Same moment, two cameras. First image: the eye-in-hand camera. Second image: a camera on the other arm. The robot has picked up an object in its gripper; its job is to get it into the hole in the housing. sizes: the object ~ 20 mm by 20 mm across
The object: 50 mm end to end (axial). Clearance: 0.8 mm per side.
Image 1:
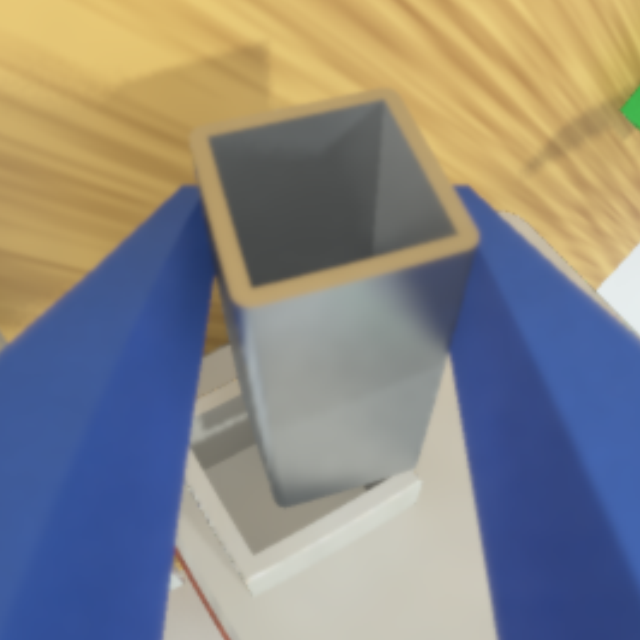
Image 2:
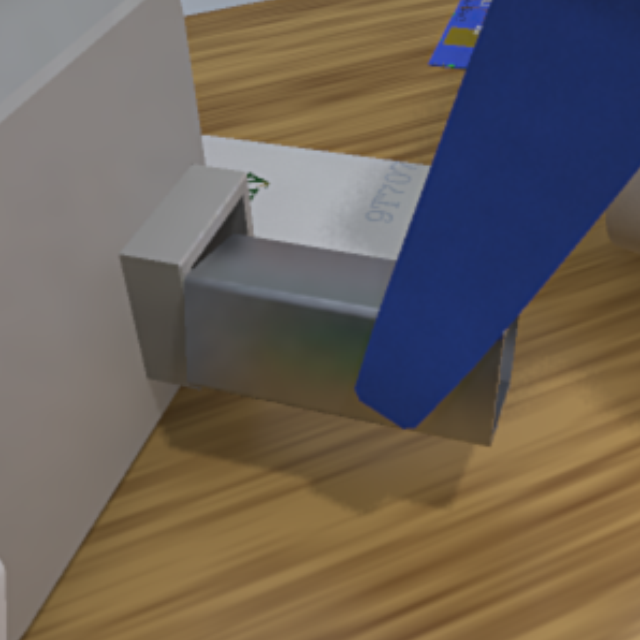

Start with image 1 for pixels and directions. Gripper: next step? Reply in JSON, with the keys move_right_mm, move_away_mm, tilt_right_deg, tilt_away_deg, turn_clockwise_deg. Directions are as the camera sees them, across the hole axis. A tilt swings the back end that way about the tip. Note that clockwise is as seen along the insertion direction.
{"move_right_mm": -6.2, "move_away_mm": -3.4, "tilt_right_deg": 0, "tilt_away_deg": 0, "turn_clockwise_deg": -14}
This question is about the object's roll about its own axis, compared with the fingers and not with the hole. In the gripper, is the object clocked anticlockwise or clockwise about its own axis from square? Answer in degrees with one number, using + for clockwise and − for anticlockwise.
-17
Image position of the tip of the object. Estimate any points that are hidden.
[326, 424]
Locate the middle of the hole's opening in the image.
[283, 452]
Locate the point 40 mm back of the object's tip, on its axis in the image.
[325, 253]
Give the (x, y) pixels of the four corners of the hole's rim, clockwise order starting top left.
[177, 425], [310, 358], [394, 475], [253, 555]
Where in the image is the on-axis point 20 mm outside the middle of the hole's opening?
[273, 388]
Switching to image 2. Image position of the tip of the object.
[212, 307]
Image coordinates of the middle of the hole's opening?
[225, 280]
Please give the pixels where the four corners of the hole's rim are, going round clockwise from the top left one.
[243, 194], [254, 290], [207, 367], [190, 268]
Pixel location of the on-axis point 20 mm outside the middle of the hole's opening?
[335, 299]
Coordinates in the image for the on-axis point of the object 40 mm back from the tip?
[446, 350]
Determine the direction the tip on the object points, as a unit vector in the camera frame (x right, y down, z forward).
[-0.96, -0.16, 0.23]
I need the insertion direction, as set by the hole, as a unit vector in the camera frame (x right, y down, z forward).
[-0.96, -0.16, 0.23]
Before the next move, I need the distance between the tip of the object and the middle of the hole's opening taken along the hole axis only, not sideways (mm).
0.7 mm
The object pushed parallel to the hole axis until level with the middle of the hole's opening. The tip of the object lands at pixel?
[208, 306]
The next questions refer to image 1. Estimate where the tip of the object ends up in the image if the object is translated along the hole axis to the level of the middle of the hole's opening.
[326, 426]
